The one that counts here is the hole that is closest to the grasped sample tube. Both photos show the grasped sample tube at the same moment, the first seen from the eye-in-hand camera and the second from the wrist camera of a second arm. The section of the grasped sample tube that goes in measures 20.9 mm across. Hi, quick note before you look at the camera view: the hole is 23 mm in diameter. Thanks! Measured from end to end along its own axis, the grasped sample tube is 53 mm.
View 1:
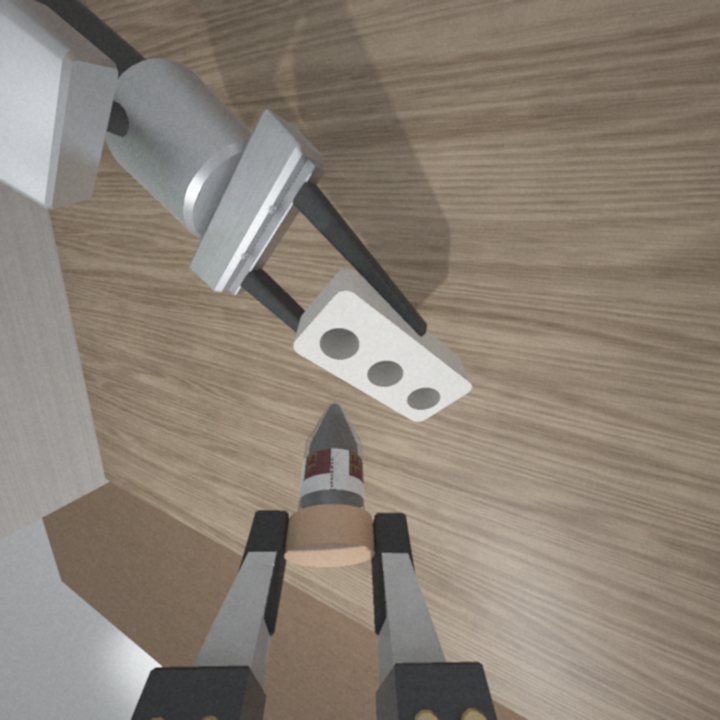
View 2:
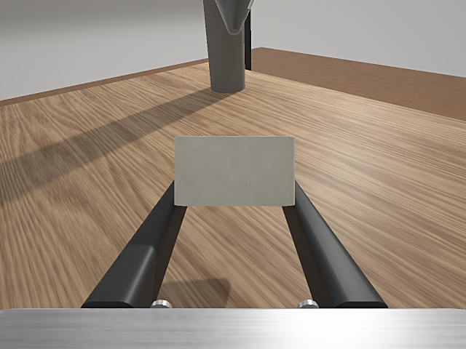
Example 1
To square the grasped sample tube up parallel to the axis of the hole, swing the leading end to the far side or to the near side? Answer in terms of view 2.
far side
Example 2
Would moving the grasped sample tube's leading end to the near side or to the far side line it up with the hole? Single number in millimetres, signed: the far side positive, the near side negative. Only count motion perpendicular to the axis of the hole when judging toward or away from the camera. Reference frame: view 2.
3.6
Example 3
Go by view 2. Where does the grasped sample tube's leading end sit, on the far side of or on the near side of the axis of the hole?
near side
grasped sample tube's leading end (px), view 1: [335, 405]
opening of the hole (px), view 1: [339, 344]
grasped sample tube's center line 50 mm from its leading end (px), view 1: [330, 542]
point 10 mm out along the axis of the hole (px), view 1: [338, 355]
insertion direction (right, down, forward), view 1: [-0.02, -0.65, 0.76]
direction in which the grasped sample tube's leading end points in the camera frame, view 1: [-0.04, -0.67, 0.74]
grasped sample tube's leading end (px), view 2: [234, 32]
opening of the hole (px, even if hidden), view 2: [244, 141]
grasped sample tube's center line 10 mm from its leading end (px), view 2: [234, 10]
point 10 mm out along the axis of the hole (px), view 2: [244, 120]
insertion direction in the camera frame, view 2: [0.00, 1.00, 0.00]
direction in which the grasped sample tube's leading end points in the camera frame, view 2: [-0.01, 1.00, -0.04]
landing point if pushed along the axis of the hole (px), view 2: [234, 140]
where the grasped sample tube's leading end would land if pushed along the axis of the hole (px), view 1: [339, 336]
